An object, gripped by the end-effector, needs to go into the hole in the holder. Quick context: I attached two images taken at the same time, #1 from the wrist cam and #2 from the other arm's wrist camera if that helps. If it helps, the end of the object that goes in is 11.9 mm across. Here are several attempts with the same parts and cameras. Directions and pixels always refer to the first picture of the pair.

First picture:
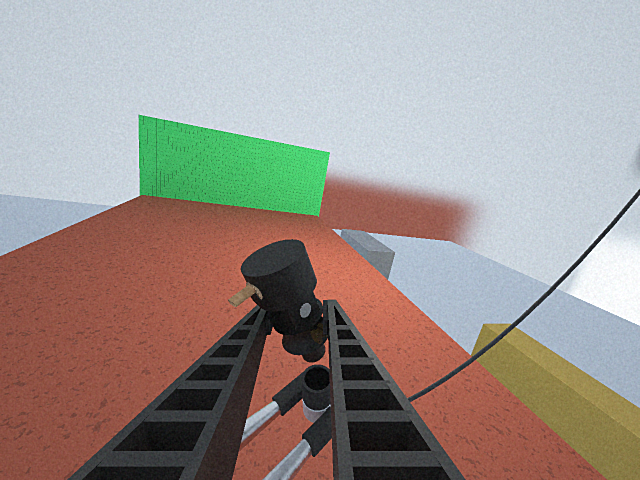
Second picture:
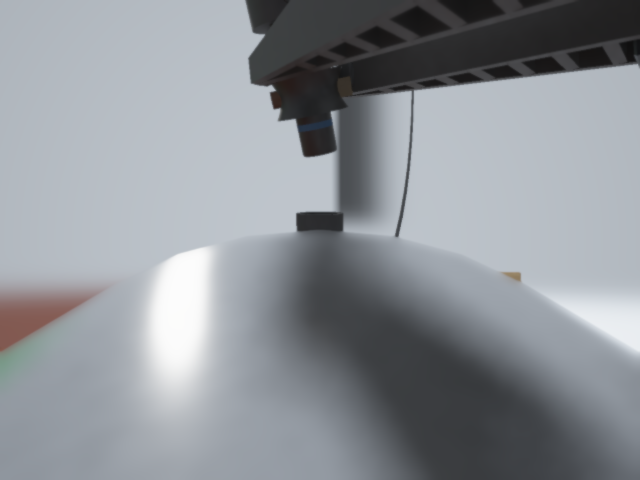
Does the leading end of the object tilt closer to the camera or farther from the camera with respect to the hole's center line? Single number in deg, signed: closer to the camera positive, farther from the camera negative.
0

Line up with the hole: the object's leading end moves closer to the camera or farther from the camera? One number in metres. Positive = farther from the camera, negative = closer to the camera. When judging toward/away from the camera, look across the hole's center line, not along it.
0.002

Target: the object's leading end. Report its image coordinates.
(314, 352)

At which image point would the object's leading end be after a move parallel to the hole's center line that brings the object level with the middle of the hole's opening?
(314, 380)

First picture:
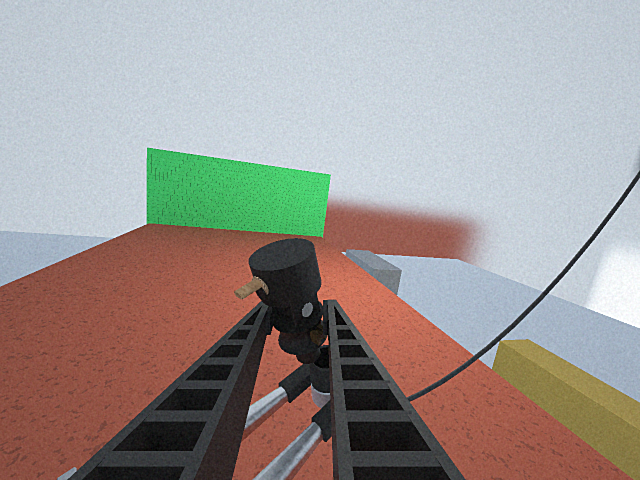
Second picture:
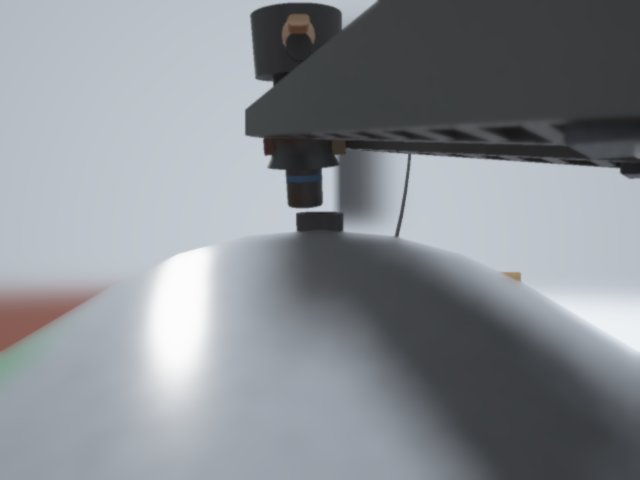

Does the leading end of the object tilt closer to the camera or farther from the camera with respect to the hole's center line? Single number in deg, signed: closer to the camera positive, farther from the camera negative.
-4

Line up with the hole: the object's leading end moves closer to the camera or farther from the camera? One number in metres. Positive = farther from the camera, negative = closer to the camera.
0.001

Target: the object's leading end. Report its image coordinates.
(308, 354)

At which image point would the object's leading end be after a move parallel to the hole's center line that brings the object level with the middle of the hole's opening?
(308, 359)

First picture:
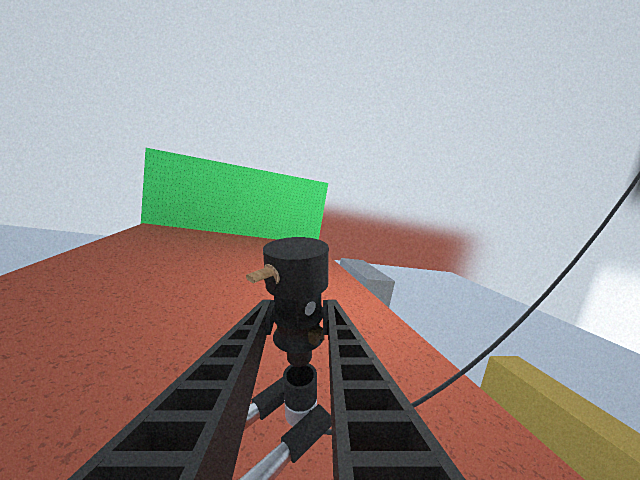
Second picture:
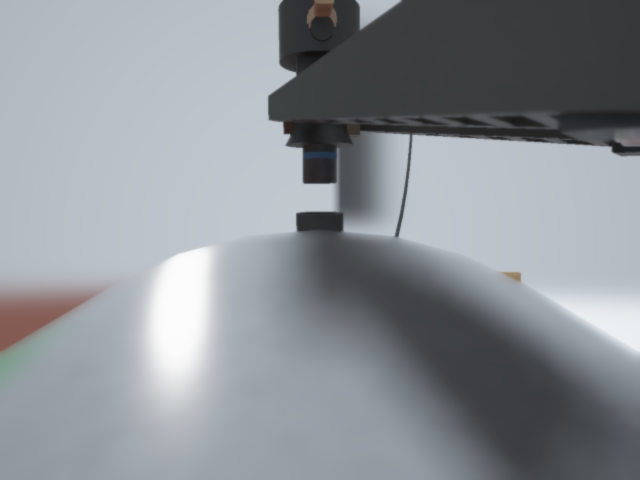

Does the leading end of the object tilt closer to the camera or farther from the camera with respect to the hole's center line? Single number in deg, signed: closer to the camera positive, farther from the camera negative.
0

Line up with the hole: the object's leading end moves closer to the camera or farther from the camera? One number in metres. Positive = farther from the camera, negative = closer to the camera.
0.000

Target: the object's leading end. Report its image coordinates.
(299, 357)

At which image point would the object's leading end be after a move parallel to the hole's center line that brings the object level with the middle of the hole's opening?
(300, 374)
